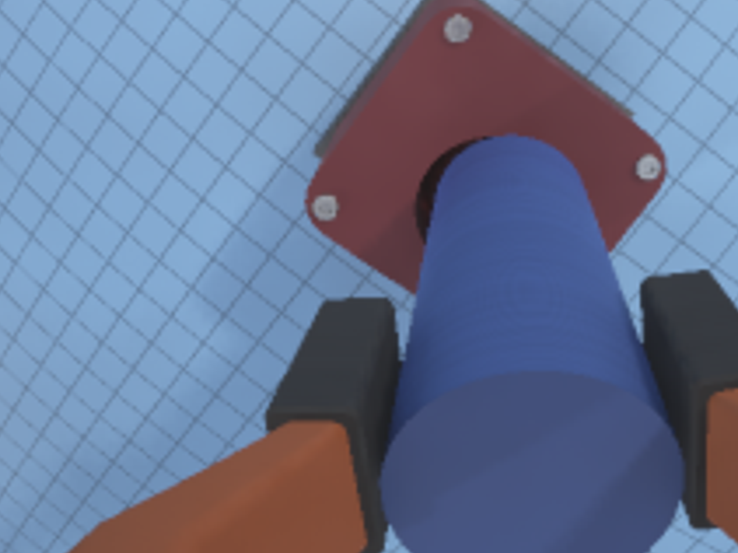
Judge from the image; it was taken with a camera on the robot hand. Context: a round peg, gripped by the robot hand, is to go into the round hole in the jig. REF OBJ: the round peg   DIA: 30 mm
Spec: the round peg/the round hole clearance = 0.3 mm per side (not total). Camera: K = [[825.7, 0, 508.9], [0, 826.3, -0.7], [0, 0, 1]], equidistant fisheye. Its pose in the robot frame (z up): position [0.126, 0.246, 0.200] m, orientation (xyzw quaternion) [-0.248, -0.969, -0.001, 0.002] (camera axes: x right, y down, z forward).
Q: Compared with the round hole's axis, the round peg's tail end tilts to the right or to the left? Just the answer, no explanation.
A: left
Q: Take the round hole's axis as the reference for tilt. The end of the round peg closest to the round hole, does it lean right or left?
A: It leans right.
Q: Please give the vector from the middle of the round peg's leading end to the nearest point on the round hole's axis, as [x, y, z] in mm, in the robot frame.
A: [3.9, -0.7, 0.3]
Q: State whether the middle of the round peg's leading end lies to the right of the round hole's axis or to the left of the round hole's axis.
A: right
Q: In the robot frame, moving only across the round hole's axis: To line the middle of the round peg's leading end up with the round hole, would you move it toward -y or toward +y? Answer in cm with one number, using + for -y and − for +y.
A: 0.1
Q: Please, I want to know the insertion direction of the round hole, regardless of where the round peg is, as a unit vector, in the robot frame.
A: [0.05, -0.10, -0.99]
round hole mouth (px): [490, 210]
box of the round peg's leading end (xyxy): [435, 135, 585, 276]
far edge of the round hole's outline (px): [509, 276]
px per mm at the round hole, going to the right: 5.0
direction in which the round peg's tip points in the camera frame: [-0.02, -0.08, 1.00]
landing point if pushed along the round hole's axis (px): [509, 203]
